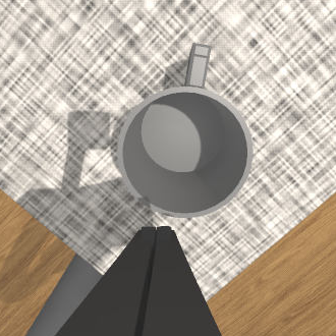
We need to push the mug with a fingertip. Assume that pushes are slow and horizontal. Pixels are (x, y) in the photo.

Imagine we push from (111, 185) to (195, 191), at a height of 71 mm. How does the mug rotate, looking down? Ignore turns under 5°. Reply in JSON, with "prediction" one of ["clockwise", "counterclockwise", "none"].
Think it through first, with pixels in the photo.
In the photo, it goes mostly right.
The center of mass is at (184, 132). Projected to the push's height, it's at (185, 140).
The push's line passes below the center of mass.
Pushing right, below the center of mass, turns it counterclockwise.
Answer: {"prediction": "counterclockwise"}
